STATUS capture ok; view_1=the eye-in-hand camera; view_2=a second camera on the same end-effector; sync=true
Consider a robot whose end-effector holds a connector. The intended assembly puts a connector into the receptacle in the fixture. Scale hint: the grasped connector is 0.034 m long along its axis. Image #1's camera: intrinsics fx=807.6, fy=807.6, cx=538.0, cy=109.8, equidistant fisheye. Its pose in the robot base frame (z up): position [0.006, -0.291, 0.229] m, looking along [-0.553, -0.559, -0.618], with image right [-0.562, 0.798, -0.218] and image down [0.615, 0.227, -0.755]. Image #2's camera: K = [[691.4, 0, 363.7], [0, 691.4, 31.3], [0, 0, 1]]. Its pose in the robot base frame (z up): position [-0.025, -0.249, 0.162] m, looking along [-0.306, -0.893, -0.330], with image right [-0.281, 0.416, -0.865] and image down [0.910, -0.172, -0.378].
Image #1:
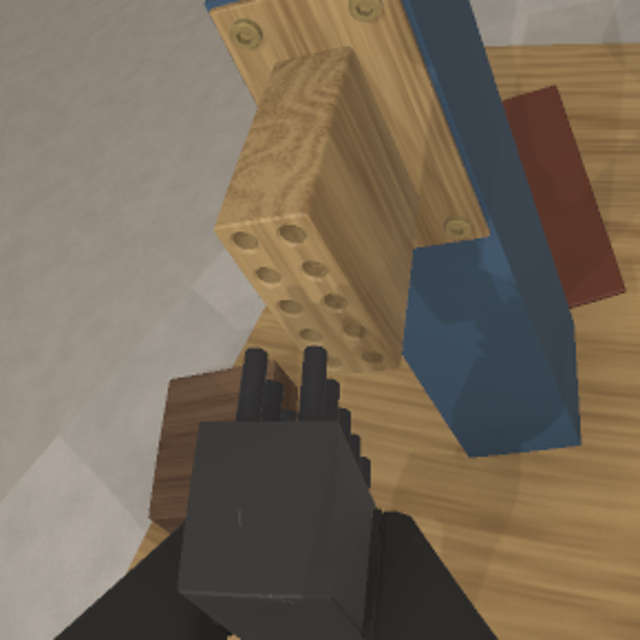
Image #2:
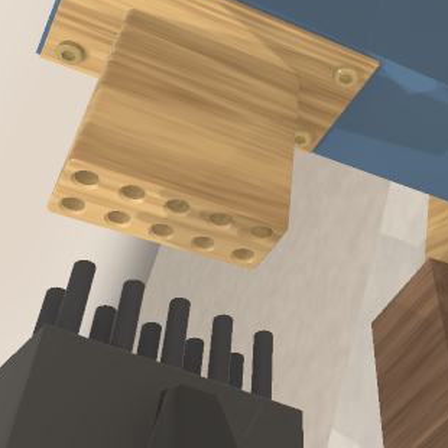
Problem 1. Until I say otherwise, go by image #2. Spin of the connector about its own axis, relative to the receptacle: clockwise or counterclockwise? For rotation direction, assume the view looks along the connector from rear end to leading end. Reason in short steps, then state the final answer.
Across its leading end, its midline runs from [61, 276] to [256, 349]
Matched to the receptacle, that would run from [51, 289] to [267, 338]
So it's rolled about 12° clockwise
Answer: clockwise
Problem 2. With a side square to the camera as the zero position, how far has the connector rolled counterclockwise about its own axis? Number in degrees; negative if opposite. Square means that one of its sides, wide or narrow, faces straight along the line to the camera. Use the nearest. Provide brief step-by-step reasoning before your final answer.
Across its leading end, its midline runs from [61, 276] to [256, 349]
Square to the camera, that would run from [47, 307] to [276, 323]
So it's rolled about 27° clockwise
Answer: -27
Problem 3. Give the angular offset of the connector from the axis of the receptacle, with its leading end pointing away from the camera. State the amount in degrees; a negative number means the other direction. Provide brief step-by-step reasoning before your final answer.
Leading end at [165, 315]
10 mm back along its center line: [155, 379]
If it were straight, that would be at [151, 380]
The difference has a component of 2.2 px toward the camera
At about 3.16 px/mm, that's 2.2 / 3.16 = 0.7 mm
Its rear end leans asin(0.7 / 10) = 4° that way, so its leading end points away from the camera
Answer: 4
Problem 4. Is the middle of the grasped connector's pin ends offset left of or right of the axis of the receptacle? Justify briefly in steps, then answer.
Leading end at [165, 315], receptacle at [169, 220]
Gap along the axis ≈ 18.3 mm
Pushed straight in, it lands at [186, 217]
Its miss has a component of 15.9 px right
Scale that way ≈ 5.76 px/mm
Offset = 15.9 / 5.76 = 2.8 mm
Answer: right
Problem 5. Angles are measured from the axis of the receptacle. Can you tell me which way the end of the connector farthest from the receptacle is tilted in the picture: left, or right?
Right
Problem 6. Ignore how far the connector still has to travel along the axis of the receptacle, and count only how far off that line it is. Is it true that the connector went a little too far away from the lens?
No
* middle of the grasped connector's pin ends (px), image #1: [313, 413]
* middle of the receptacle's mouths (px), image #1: [312, 306]
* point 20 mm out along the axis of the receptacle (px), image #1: [291, 416]
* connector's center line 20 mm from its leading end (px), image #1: [306, 541]
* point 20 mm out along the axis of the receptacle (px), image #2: [144, 328]
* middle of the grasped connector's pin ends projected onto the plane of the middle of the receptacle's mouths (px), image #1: [330, 313]
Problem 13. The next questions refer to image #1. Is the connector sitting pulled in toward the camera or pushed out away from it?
Pushed out away from the camera, 0.9 mm.
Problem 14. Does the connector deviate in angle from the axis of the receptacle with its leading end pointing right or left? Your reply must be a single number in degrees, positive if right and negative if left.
-5
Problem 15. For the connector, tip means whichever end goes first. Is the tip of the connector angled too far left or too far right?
Too far left
